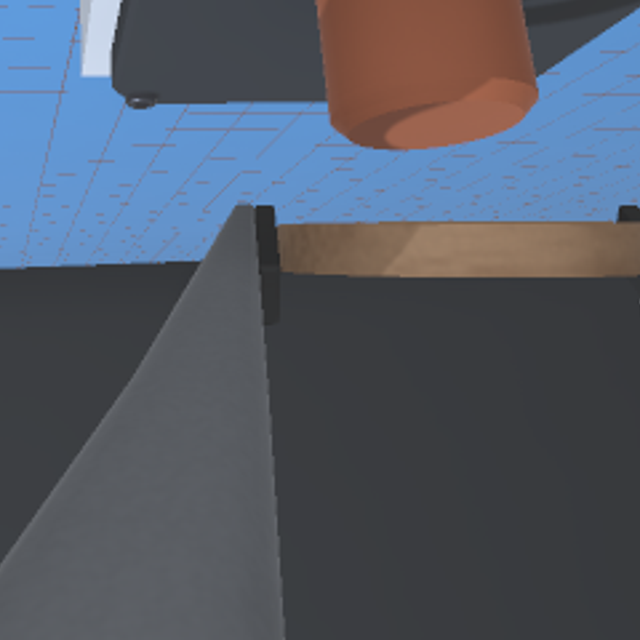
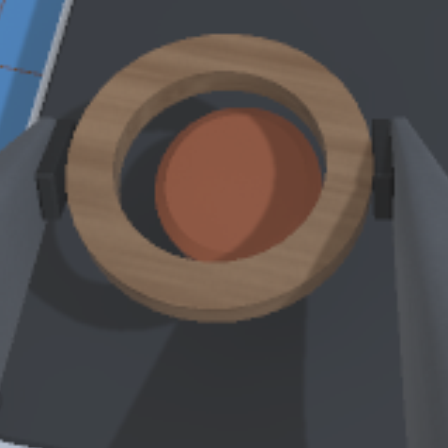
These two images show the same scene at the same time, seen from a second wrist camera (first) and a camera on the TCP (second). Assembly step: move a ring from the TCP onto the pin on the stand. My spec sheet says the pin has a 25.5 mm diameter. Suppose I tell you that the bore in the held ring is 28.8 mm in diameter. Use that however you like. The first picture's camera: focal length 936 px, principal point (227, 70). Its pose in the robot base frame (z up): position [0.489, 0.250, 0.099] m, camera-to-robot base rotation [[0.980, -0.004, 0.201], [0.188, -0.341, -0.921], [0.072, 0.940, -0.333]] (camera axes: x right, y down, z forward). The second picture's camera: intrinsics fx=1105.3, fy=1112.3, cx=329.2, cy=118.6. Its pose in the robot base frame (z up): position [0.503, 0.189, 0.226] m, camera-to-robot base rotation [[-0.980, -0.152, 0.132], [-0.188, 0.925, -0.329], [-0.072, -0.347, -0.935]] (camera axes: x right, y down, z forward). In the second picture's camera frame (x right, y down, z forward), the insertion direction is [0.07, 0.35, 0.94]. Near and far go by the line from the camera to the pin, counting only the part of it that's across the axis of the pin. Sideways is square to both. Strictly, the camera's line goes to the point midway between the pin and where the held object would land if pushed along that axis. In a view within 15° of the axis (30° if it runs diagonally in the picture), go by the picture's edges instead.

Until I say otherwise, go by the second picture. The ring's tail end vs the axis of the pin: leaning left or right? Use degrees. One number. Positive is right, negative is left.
8
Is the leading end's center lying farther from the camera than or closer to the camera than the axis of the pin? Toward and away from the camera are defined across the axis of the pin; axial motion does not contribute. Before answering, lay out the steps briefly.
The second picture: leading end at (223, 179), pin at (235, 181)
The first picture: leading end at (454, 224), pin at (434, 127)
Let g be the gap along the axis, d the offset away from the second picture's camera, and s the offset to the right in the second picture
s ≈ -1.4 mm
In the second picture it looks 1.1 mm out along the axis: 0.33 g + 0.94 d + 0.01 s = 1.1
In the first picture it looks 11.4 mm out along the axis: 0.97 g + 0.25 d + 0.06 s = 11.4
Solving: g = 12.7 mm, d = -3.3 mm
So: Closer
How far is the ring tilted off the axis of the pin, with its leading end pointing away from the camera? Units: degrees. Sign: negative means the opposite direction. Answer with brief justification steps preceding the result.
If it were straight, the ring would be seen about 20° from end-on
It's seen about 27° from end-on
Its tail end leans 27 - 20 = 7° farther from the camera, so its leading end points closer to the camera
So: -7
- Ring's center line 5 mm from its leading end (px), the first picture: (456, 268)
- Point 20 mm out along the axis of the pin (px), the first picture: (460, 292)
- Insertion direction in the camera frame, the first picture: [-0.07, -0.94, 0.33]
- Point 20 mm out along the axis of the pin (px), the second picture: (213, 137)
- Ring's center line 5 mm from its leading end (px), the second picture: (220, 162)
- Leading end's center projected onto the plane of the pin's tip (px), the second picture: (237, 204)
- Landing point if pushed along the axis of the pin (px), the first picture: (438, 119)
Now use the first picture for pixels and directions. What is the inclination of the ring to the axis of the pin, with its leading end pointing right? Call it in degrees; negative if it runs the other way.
6
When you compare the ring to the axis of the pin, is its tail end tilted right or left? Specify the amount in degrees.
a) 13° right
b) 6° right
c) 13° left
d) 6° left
d
